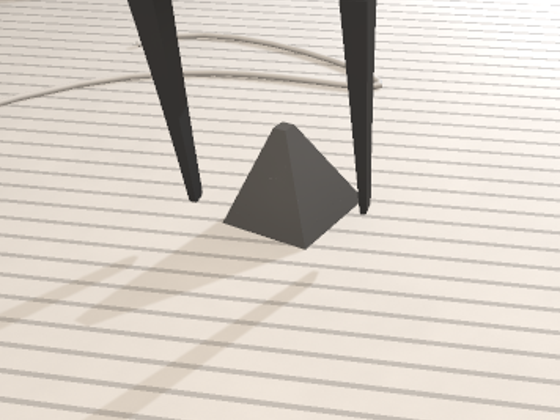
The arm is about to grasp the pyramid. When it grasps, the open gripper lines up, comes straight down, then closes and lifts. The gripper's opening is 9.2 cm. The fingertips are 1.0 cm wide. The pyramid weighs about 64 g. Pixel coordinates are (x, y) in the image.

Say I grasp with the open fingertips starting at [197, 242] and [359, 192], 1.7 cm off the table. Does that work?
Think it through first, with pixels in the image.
Way in: clear.
The fingers overlap it by 0.9 cm from their tips.
They meet a corner or a slope.
That's too steep for friction to hold.
Answer: No
